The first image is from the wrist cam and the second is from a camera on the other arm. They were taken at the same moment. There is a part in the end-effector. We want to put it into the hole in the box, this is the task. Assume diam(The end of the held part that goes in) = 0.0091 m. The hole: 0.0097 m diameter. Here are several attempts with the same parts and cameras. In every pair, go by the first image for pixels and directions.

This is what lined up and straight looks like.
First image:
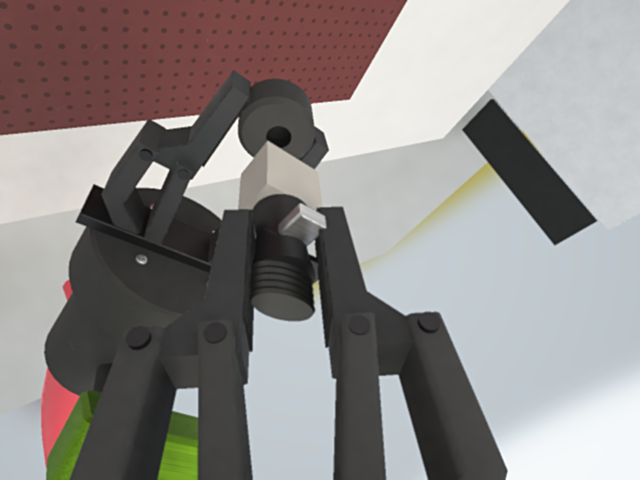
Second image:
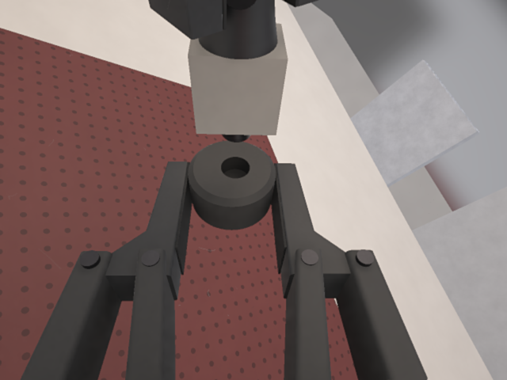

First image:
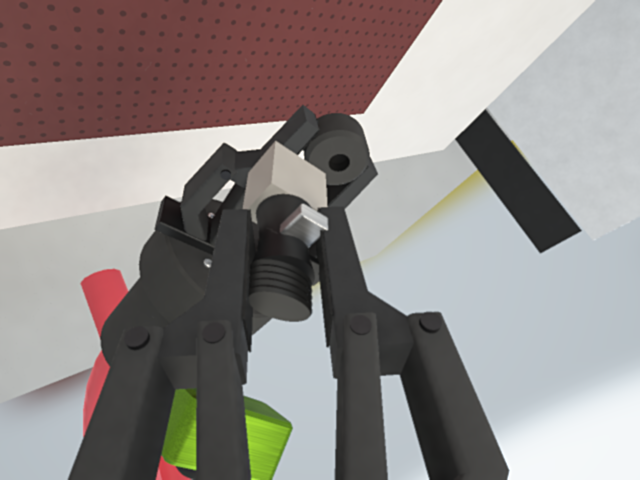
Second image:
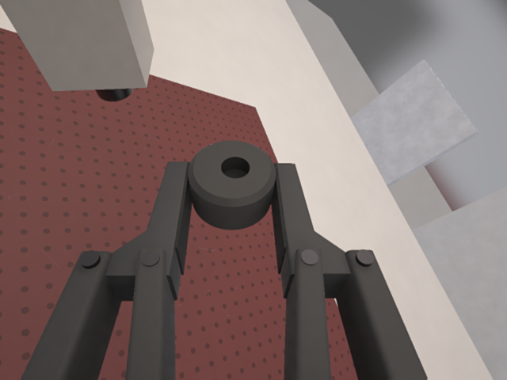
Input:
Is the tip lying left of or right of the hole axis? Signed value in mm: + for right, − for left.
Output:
-20.2

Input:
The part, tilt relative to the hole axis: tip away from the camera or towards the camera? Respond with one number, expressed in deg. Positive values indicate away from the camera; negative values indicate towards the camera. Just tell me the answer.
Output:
1

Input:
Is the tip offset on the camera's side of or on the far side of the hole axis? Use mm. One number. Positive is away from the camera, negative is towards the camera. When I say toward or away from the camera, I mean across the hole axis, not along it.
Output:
-24.0
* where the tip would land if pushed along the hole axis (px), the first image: (285, 121)

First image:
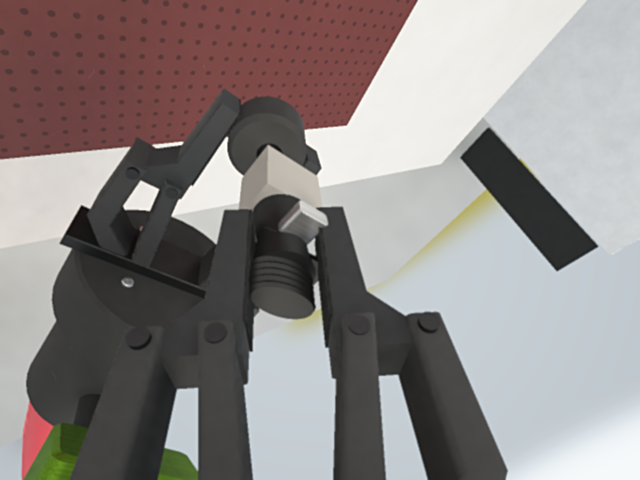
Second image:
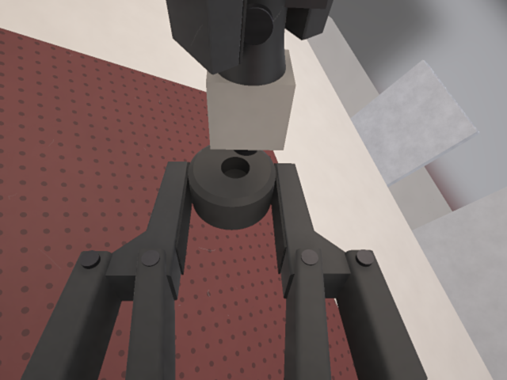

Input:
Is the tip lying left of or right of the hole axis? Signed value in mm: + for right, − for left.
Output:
3.7

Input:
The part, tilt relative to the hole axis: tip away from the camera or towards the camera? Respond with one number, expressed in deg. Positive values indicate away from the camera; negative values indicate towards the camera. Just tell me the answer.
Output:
0

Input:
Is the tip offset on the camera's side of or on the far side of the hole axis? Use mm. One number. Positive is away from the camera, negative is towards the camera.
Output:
0.2
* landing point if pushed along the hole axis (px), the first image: (279, 155)

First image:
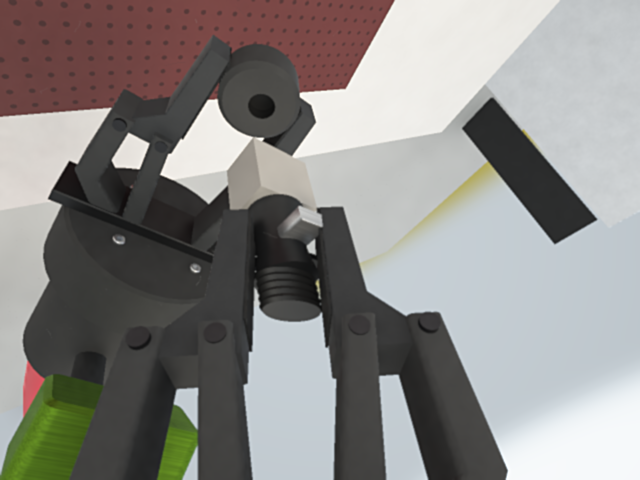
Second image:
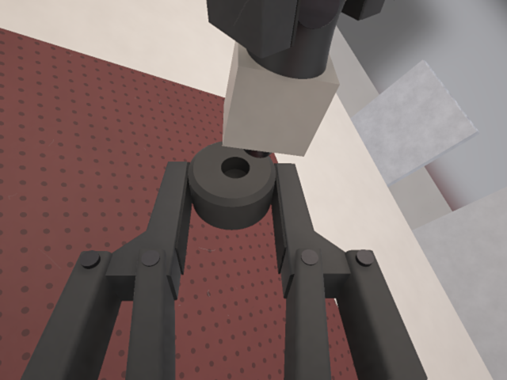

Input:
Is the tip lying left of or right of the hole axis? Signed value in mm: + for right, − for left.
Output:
1.3

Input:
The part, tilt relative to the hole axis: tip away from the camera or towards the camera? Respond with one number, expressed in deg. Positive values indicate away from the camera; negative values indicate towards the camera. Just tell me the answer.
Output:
-5

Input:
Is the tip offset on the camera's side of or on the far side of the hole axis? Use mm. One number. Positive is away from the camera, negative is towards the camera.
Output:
8.9
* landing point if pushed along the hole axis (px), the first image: (264, 128)
